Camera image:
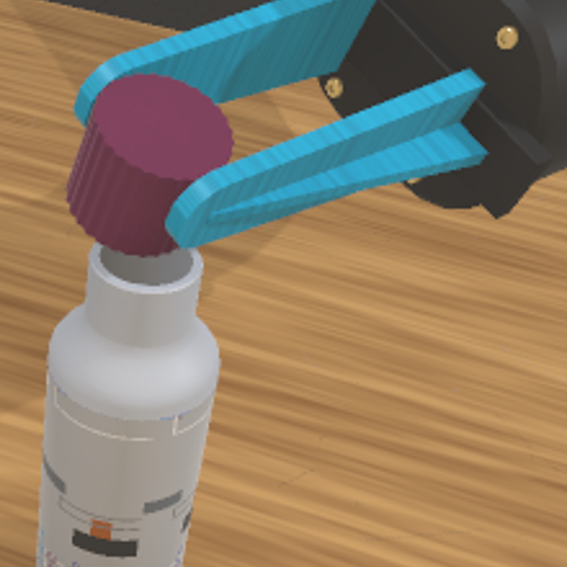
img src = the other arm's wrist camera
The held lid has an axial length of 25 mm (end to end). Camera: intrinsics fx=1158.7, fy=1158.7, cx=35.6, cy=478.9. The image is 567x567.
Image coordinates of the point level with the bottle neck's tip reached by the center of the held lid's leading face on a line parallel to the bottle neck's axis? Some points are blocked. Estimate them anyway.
(128, 227)

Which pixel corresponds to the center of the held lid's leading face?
(131, 204)

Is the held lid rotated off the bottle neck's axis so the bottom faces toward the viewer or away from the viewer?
away

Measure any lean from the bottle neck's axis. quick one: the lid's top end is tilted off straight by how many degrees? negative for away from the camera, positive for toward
+13°

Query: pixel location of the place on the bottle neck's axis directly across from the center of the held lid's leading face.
(149, 234)

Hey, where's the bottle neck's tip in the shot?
(146, 258)

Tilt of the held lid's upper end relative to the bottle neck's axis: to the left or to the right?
right

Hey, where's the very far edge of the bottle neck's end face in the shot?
(149, 228)

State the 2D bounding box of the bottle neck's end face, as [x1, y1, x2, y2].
[91, 227, 201, 290]

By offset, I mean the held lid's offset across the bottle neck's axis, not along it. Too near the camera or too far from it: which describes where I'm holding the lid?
Too far from it.

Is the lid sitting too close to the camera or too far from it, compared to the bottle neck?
Too far

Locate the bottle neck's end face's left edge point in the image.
(91, 252)

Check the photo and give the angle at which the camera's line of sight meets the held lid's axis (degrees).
47
